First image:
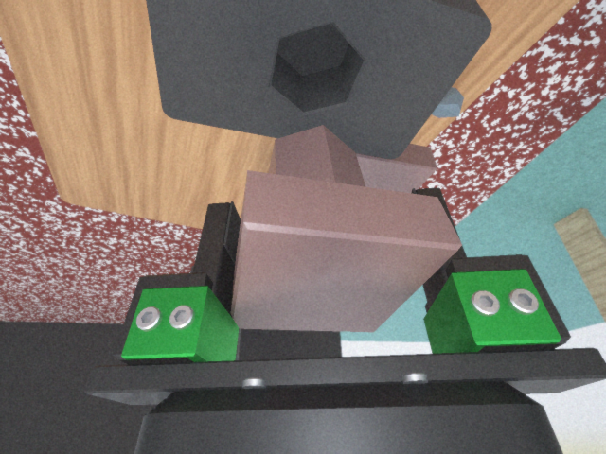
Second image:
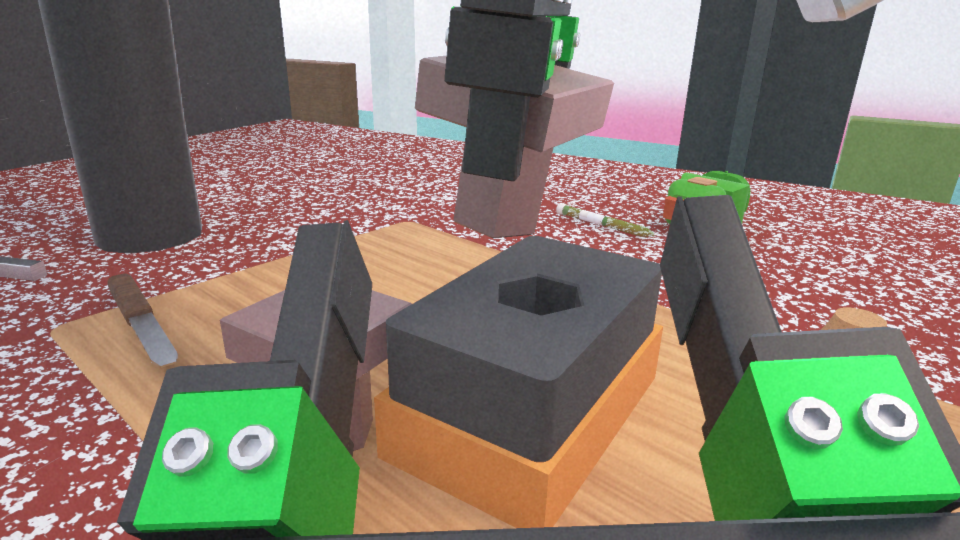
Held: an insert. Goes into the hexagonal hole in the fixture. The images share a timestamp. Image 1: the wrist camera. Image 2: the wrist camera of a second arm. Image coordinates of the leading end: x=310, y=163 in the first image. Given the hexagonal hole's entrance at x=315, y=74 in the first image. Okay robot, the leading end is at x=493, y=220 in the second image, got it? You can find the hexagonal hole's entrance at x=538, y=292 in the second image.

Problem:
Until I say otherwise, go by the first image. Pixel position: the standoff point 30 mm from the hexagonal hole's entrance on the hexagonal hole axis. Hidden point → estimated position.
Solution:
x=319, y=124
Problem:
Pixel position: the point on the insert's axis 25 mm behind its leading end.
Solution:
x=315, y=206
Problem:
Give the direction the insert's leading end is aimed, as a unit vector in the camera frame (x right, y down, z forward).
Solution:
[-0.07, -0.76, 0.65]
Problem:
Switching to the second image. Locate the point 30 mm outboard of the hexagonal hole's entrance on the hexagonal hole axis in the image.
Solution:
x=543, y=224
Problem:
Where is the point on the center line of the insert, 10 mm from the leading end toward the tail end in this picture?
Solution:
x=498, y=197
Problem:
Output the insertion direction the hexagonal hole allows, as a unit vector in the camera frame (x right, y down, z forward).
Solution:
[-0.02, 0.92, 0.40]
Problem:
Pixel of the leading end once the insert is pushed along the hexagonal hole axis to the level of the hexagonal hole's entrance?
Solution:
x=491, y=282
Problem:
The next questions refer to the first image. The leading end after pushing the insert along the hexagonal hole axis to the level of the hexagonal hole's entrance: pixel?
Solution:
x=308, y=118
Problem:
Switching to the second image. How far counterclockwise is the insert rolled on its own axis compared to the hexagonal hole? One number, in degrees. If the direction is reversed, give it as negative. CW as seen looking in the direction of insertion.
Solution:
0.8
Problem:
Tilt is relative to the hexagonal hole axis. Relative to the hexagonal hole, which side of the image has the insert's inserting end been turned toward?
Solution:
Left
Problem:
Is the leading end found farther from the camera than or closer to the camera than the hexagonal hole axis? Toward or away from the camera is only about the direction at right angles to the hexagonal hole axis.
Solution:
Farther
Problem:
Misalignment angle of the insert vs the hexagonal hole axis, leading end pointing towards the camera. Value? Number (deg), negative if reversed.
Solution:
-5.0
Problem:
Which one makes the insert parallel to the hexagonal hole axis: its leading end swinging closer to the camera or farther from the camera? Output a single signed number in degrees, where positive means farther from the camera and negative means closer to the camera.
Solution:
-5.0
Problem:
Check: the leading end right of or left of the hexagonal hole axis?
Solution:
Left
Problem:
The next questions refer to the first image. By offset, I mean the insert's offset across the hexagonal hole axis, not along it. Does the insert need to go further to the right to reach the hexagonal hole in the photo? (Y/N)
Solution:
Y
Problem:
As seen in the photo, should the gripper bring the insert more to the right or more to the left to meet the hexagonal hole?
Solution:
It should bring it more to the right.
